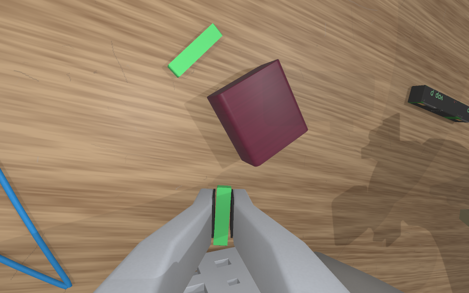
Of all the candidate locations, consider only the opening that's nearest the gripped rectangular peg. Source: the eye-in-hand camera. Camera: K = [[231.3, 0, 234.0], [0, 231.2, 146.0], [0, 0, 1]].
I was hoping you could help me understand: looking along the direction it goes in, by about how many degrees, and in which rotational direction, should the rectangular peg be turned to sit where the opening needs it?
19° counterclockwise

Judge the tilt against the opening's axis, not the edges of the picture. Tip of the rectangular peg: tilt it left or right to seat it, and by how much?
Right by 3°

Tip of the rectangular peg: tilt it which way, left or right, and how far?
3° to the right

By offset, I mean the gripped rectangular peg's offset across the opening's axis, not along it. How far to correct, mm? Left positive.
-2 mm

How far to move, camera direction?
2 mm toward the camera.

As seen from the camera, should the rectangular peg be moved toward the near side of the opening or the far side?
near

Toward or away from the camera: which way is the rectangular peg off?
Away from the camera
